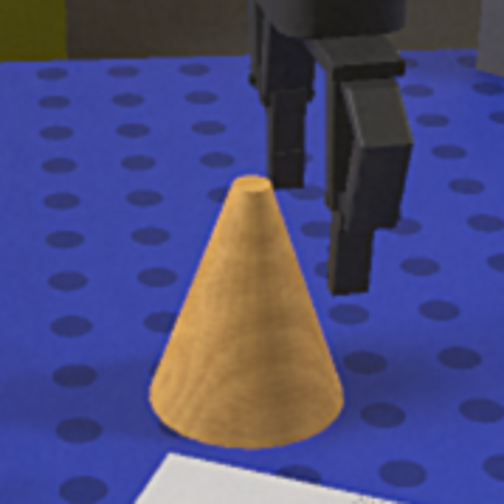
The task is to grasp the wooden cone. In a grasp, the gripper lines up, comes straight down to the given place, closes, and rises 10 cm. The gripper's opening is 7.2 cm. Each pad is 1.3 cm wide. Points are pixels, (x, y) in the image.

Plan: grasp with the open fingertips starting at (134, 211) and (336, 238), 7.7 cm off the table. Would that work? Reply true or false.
false
